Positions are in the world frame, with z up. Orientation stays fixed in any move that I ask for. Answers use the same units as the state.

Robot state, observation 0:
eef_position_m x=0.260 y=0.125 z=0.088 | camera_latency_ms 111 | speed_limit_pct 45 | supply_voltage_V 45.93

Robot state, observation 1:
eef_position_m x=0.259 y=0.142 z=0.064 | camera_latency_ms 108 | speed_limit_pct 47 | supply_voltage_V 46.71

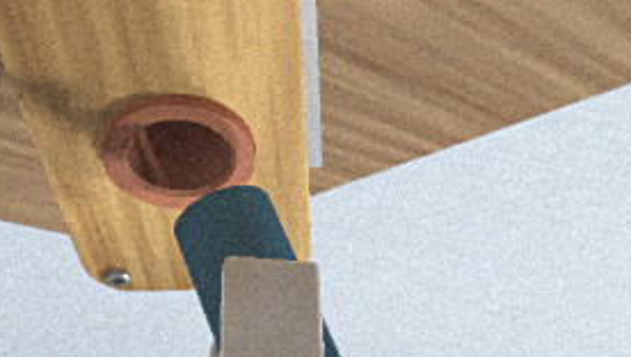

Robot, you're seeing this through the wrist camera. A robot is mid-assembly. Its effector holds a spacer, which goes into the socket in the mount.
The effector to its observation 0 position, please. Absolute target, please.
x=0.260 y=0.125 z=0.088
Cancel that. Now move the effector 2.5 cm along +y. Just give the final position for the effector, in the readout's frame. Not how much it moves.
x=0.259 y=0.167 z=0.064
